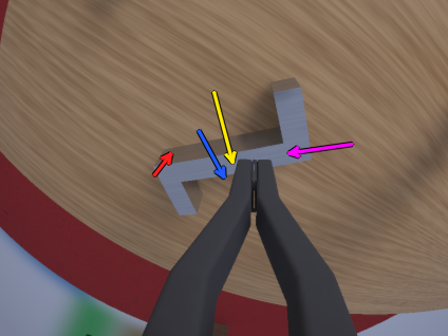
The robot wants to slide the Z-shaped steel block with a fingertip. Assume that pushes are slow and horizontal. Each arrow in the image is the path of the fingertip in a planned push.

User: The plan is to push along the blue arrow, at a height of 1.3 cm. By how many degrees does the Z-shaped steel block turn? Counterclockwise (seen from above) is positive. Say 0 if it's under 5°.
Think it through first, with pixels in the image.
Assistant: The push goes from (199, 131) to (223, 176).
In the image, it goes mostly down.
The center of mass is at (230, 154).
The push's line passes left of the center of mass.
Pushing down, left of the center of mass, turns it counterclockwise.
Answer: 31
